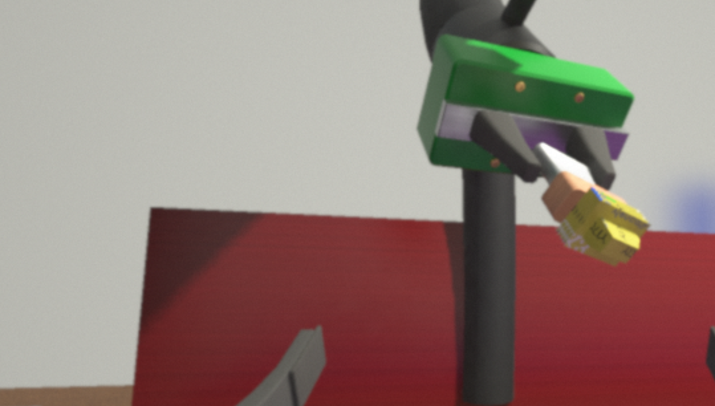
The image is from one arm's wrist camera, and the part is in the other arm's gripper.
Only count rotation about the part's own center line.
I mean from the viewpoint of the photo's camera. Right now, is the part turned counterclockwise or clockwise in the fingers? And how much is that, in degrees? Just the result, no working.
Clockwise, 19°
